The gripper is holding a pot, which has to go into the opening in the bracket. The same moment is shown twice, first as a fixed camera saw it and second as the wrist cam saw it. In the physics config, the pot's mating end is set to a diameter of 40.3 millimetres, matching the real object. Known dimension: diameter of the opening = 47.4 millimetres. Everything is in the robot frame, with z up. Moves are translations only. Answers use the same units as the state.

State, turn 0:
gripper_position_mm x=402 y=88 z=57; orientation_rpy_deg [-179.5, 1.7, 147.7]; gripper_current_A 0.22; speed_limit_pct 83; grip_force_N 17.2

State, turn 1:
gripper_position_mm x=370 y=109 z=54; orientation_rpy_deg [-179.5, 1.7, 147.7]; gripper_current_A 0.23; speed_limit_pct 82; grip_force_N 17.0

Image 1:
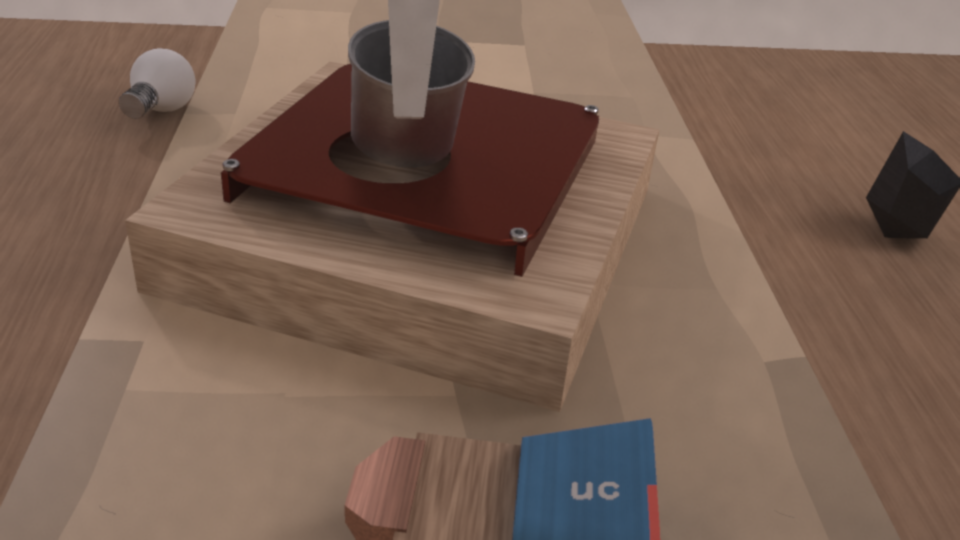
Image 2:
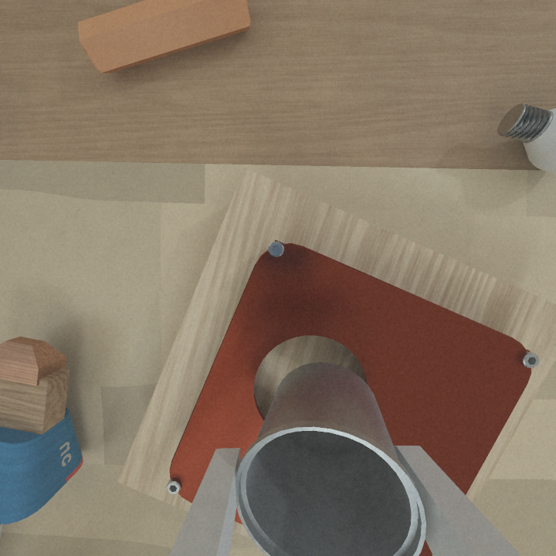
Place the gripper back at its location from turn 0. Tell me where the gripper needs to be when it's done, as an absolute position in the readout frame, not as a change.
x=402 y=88 z=57
